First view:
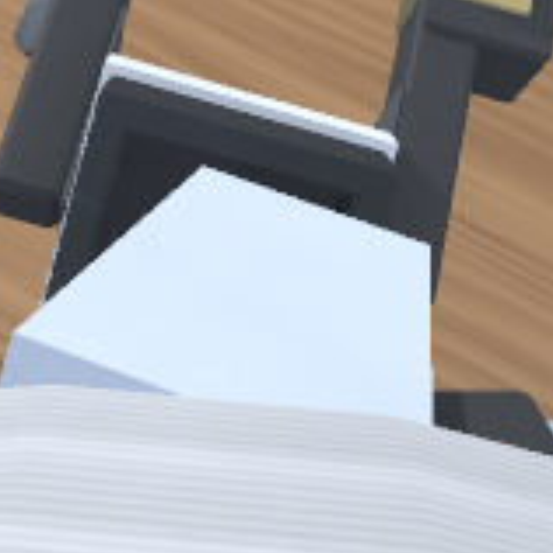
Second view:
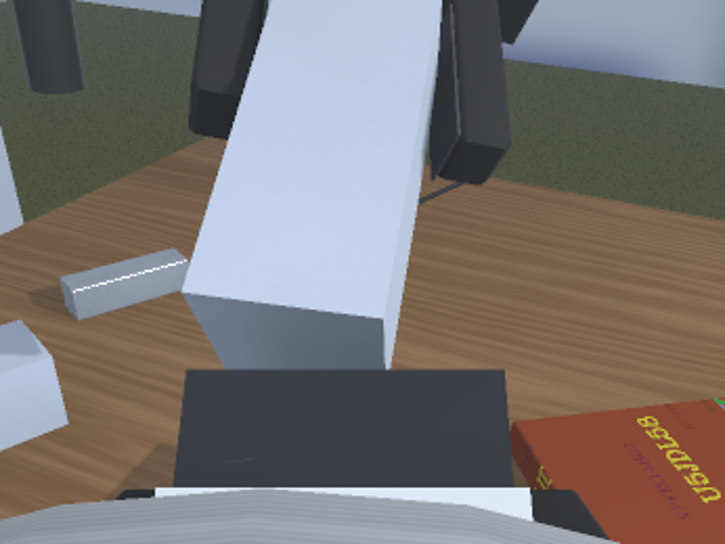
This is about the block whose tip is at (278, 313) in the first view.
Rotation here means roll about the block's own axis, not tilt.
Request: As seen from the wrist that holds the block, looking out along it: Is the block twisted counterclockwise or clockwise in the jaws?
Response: Clockwise
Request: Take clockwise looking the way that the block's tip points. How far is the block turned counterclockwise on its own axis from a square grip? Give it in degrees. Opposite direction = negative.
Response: -18
